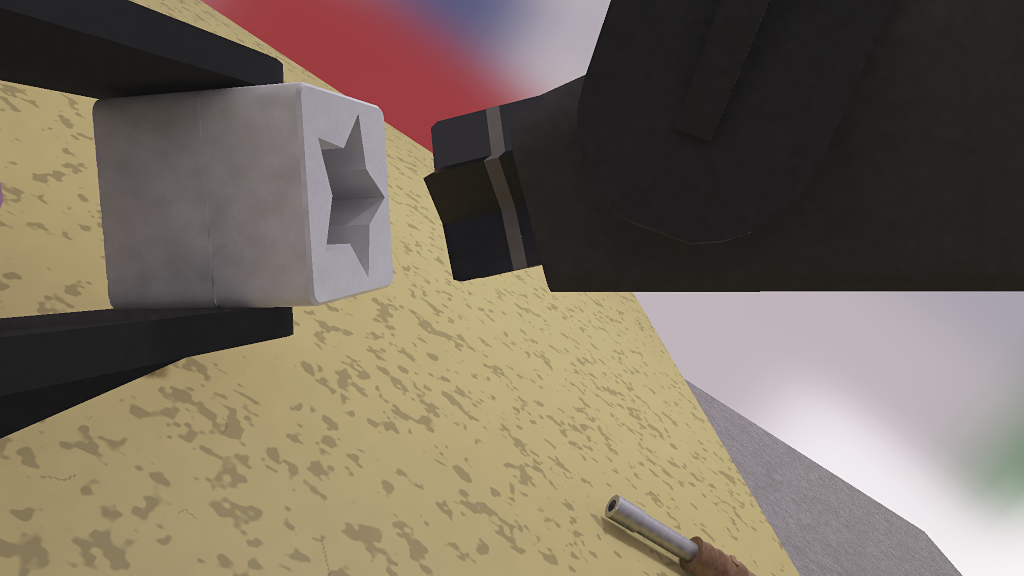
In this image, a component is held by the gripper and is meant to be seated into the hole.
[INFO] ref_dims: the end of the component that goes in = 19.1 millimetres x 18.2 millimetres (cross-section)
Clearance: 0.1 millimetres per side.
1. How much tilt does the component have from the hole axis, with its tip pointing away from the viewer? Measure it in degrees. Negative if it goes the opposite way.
-5

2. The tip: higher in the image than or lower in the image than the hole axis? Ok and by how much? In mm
2 mm lower

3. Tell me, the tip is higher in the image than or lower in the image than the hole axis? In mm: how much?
2 mm lower

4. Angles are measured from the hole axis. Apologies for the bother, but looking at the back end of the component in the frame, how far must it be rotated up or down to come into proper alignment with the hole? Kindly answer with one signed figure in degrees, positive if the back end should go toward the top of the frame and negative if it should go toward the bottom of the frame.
-10°

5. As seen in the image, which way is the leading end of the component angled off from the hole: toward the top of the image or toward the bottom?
bottom

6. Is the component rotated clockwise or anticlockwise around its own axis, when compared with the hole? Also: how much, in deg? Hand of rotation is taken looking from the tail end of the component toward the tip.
16° anticlockwise

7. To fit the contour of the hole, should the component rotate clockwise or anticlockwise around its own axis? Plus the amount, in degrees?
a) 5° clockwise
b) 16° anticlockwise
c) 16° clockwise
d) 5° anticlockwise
c
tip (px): (449, 210)
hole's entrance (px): (352, 196)
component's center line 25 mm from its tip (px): (670, 158)
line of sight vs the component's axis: 78°
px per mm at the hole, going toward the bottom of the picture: 8.8
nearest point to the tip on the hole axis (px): (448, 191)
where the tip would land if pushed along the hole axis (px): (354, 215)
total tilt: 11°
